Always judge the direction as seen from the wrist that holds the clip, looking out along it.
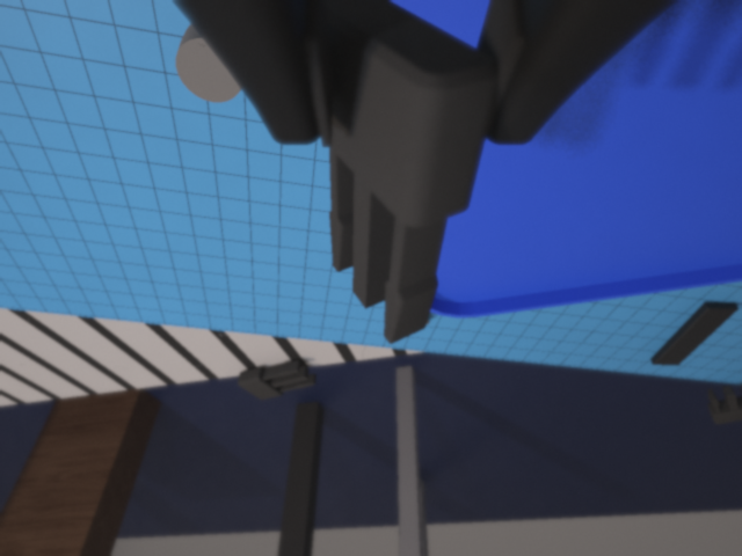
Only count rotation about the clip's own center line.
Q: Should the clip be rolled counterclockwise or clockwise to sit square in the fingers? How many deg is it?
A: Clockwise, 30°
